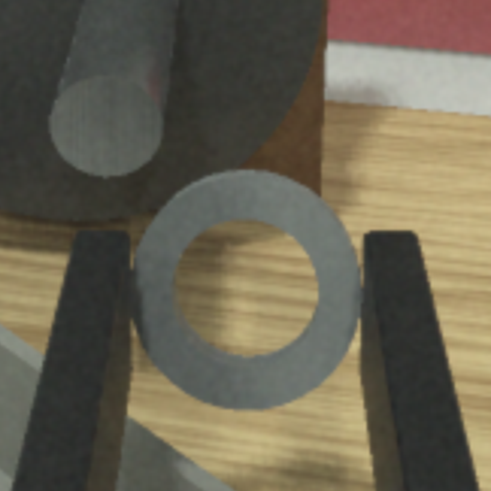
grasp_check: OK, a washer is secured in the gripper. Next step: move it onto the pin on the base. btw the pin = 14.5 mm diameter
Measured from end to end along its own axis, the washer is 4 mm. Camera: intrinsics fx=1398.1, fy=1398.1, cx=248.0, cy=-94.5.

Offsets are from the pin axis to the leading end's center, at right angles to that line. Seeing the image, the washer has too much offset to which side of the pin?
The right
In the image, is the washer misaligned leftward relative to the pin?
No
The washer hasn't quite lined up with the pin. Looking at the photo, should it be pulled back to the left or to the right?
It should be pulled back to the left.
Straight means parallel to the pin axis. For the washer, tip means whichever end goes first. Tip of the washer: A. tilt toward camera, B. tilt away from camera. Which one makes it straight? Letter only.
A
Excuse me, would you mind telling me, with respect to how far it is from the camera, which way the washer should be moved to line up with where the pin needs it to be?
Nearer the camera
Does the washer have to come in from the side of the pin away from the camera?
Yes
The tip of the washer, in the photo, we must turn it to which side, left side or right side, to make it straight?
left
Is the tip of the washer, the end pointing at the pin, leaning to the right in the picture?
Yes
